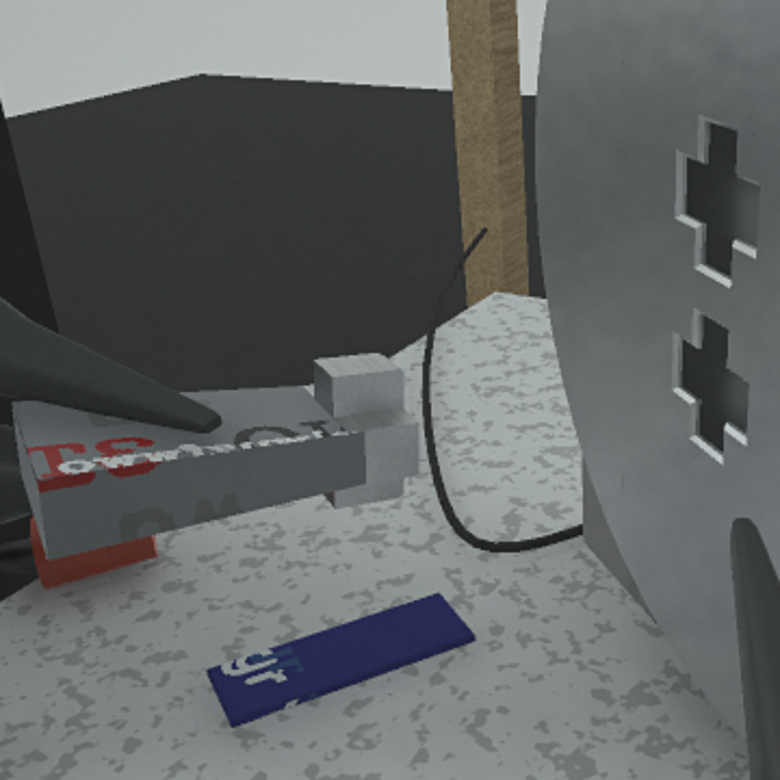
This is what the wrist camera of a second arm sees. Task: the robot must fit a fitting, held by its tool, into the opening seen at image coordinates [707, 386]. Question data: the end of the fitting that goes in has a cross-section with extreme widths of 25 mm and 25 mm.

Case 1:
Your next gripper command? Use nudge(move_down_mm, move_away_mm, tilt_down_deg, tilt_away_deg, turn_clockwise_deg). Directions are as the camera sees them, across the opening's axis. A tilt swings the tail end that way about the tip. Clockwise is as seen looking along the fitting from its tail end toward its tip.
nudge(5.2, -17.1, 4, 8, 2)
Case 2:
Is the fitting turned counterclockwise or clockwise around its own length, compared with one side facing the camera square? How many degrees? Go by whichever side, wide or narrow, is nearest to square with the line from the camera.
Clockwise, 23°
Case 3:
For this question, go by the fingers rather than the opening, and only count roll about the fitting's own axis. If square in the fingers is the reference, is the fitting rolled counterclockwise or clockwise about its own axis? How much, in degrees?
Counterclockwise, 2°
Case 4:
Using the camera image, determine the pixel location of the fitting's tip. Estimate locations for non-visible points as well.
(393, 425)
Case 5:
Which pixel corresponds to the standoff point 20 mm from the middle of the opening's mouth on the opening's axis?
(612, 407)
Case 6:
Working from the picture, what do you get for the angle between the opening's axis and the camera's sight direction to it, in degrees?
62°
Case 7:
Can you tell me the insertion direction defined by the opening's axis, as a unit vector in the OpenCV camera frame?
[0.91, -0.21, 0.35]
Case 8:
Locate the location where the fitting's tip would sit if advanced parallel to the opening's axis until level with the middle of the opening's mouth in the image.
(662, 368)
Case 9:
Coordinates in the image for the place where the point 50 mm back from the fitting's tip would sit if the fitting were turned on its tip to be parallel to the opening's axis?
(107, 485)
